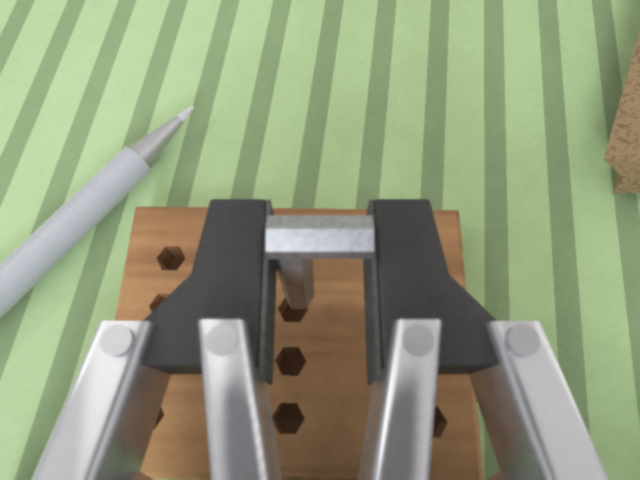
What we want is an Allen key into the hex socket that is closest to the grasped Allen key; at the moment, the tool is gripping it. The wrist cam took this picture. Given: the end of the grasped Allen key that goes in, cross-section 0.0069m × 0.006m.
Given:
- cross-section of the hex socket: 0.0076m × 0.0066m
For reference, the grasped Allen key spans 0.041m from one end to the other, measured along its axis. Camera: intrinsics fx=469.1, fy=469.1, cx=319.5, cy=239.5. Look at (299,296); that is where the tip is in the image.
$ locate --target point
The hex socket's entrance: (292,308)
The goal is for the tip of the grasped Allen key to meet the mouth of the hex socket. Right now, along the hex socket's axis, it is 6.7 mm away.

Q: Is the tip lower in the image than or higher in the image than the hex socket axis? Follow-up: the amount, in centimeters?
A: Higher, 0.13 cm

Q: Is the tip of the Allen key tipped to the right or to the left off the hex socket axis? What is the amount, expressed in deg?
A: Left, 1 degree

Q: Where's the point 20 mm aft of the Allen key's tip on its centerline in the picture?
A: (295,270)

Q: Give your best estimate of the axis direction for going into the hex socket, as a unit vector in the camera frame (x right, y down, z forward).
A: [0.02, 0.36, 0.93]

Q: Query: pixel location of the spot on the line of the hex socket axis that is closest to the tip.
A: (290,302)

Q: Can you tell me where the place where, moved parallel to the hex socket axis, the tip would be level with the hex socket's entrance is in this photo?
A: (301,303)

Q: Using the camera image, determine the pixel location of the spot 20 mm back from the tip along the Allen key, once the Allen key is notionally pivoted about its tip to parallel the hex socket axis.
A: (293,270)
